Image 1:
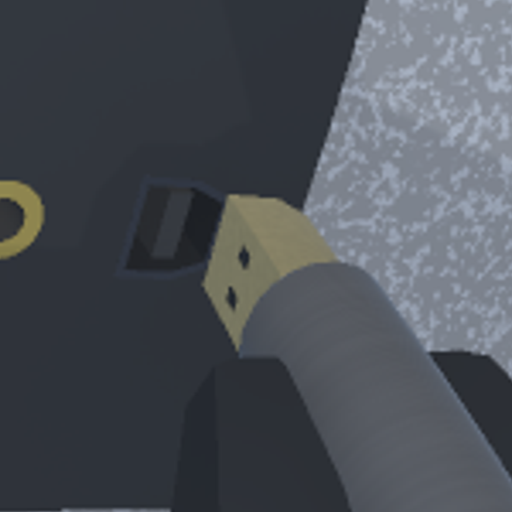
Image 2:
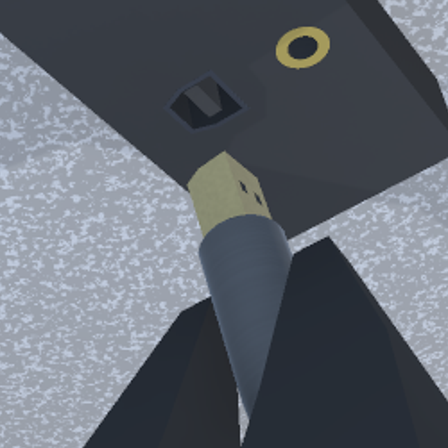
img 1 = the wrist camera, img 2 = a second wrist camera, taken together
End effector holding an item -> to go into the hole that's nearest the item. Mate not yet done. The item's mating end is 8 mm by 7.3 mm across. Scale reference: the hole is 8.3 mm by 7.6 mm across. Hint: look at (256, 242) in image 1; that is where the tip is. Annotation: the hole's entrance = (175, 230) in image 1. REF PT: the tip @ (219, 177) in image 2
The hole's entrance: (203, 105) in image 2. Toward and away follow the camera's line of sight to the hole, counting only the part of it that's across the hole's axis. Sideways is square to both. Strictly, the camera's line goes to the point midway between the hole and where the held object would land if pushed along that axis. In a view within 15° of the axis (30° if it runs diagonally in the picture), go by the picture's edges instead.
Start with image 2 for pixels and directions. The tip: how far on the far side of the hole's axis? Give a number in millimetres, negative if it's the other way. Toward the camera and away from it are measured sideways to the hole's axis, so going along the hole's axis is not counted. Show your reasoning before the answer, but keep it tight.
Image 2: tip at (219, 177), hole at (203, 105)
Image 1: tip at (256, 242), hole at (175, 230)
Let g be the gap along the axis, d the offset away from image 2's camera, and s the offset to the right in image 2
s ≈ 0.3 mm
In image 2 it looks 10.1 mm out along the axis: 0.71 g + 0.7 d = 10.1
In image 1 it looks 4.8 mm across the axis (right is positive): 0.95 d - 0.3 s = 4.8
Solving: g = 9.2 mm, d = 5.1 mm
Answer: 5.1

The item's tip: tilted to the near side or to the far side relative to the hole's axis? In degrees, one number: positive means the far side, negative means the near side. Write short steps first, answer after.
Tip at (219, 177)
20 mm back along its center line: (256, 289)
If it were straight, that would be at (241, 294)
The difference has a component of 2.0 px to the near side
At about 4.52 px/mm, that's 2.0 / 4.52 = 0.4 mm
Its tail end leans asin(0.4 / 20) = 1° that way, so its tip points to the far side
Answer: 1

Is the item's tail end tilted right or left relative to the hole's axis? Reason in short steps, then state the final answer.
Tip at (219, 177)
20 mm back along its center line: (256, 289)
If it were straight, that would be at (241, 294)
The difference has a component of 15.1 px right
At about 7.88 px/mm, that's 15.1 / 7.88 = 1.9 mm
Its tail end leans asin(1.9 / 20) = 5° that way, so its tip points left
Answer: right
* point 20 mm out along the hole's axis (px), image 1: (271, 375)
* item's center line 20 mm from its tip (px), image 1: (352, 398)
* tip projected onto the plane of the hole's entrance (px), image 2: (210, 129)
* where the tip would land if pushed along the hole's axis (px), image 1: (211, 183)

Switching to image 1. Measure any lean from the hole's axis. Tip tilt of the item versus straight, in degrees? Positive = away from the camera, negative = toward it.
+5°

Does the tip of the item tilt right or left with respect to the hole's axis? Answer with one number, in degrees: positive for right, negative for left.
3

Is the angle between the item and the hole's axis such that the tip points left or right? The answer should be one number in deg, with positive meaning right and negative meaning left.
3
